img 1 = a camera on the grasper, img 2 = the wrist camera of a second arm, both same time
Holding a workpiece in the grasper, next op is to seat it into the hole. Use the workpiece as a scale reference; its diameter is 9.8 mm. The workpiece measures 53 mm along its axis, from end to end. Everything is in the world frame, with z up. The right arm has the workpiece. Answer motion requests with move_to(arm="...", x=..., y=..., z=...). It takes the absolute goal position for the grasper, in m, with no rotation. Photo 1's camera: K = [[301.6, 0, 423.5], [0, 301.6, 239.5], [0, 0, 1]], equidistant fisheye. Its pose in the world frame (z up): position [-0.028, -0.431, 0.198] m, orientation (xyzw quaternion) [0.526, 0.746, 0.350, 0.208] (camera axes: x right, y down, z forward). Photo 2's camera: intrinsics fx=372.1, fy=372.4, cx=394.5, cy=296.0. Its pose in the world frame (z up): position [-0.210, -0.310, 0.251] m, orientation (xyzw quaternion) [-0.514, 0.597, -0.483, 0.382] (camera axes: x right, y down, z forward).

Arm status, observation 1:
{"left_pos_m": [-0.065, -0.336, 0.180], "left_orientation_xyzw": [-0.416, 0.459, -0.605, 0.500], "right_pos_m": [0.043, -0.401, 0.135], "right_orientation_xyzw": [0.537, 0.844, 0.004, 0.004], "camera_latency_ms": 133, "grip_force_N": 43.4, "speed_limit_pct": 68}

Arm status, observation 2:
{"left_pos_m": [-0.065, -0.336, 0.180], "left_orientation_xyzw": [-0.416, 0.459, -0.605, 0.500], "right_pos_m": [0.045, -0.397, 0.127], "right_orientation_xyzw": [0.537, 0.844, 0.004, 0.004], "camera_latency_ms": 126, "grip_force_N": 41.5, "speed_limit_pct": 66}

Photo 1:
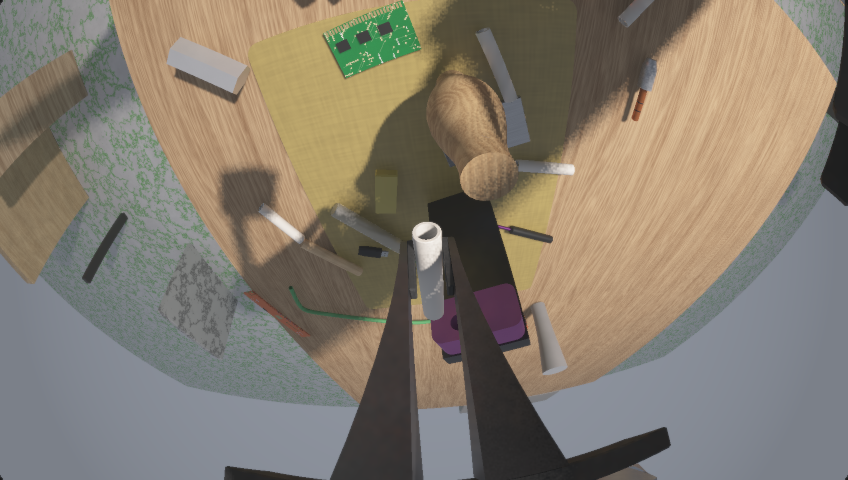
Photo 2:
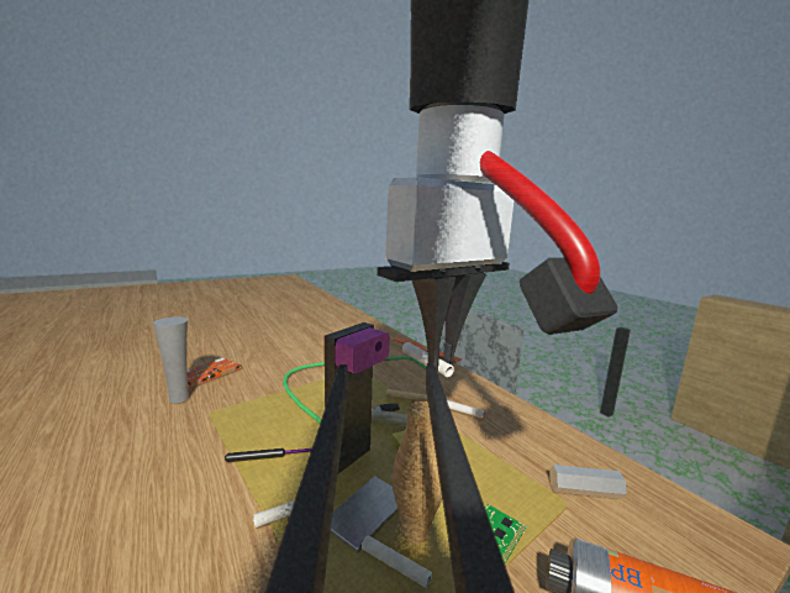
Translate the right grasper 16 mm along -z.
move_to(arm="right", x=0.045, y=-0.397, z=0.111)
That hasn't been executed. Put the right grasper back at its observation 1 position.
move_to(arm="right", x=0.043, y=-0.401, z=0.135)
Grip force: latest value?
41.5 N
